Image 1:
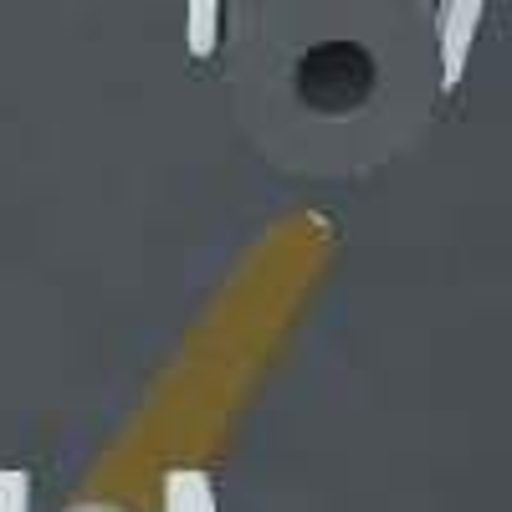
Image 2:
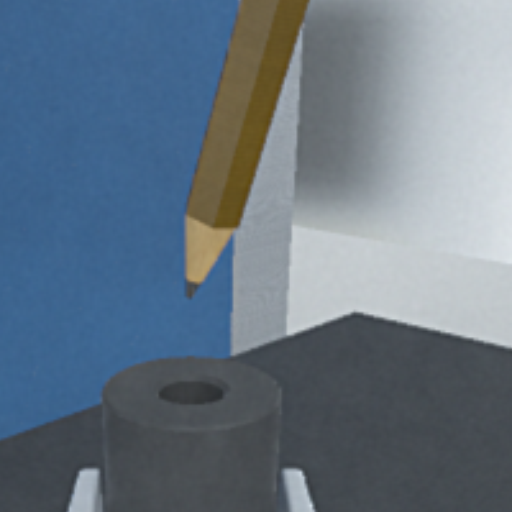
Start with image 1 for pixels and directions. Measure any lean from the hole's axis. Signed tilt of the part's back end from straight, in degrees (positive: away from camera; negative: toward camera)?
-12°
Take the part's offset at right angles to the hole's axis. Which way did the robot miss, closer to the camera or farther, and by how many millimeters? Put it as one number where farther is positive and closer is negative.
+11.4 mm
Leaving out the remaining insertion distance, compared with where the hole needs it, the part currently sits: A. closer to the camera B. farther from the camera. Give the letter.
B
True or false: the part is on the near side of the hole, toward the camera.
False
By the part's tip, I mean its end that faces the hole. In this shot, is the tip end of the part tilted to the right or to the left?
It's tilted to the right.
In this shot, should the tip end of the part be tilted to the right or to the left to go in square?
It should be tilted to the left.
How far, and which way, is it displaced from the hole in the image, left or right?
2.8 mm left
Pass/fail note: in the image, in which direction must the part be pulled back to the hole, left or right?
Right
